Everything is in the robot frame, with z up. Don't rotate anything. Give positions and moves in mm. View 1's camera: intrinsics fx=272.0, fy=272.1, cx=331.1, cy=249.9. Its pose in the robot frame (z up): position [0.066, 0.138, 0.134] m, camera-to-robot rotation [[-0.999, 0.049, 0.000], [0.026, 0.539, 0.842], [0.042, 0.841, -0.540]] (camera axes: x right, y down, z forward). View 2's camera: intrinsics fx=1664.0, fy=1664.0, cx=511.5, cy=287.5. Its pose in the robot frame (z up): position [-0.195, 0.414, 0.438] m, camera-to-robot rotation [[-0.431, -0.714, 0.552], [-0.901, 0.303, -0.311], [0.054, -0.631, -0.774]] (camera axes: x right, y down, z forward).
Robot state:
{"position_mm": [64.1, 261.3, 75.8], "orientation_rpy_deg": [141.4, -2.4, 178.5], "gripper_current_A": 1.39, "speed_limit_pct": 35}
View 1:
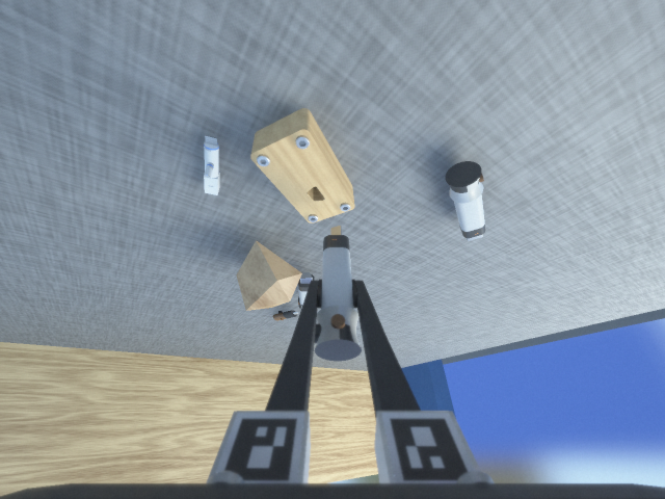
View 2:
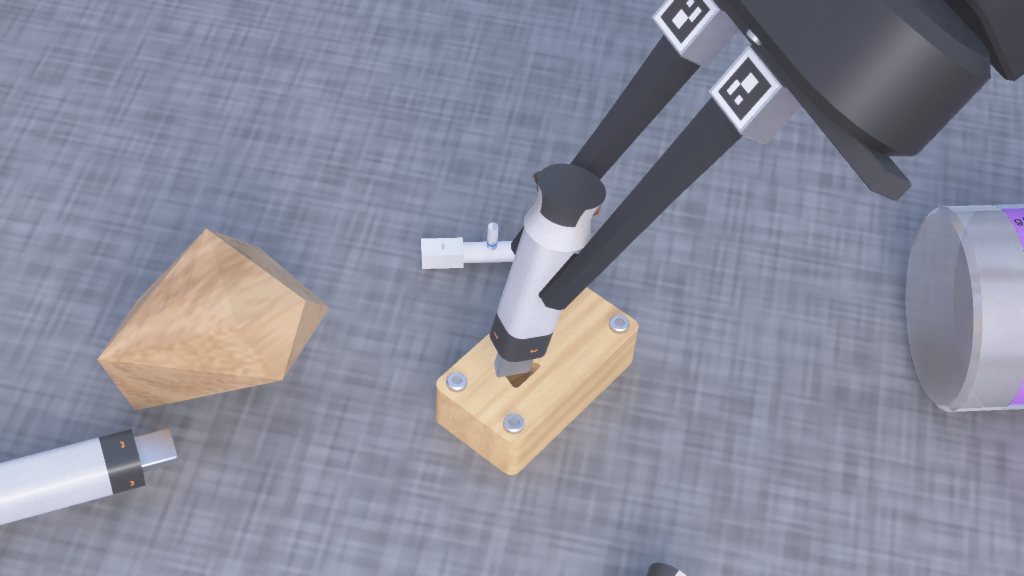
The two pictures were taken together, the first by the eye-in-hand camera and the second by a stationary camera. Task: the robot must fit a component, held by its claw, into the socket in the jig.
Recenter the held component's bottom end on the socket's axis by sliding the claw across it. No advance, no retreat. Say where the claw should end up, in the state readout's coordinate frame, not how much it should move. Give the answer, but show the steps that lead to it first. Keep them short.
Now at [64.1, 261.3, 75.8]
Move by [11.1, -10.3, 0.0]
x: 64.1 + 11.1 = 75.2
y: 261.3 - 10.3 = 251.0
z: 75.8 + 0.0 = 75.8
Answer: [75.2, 251.0, 75.8]

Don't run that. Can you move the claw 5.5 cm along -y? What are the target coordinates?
[64.1, 206.3, 75.8]
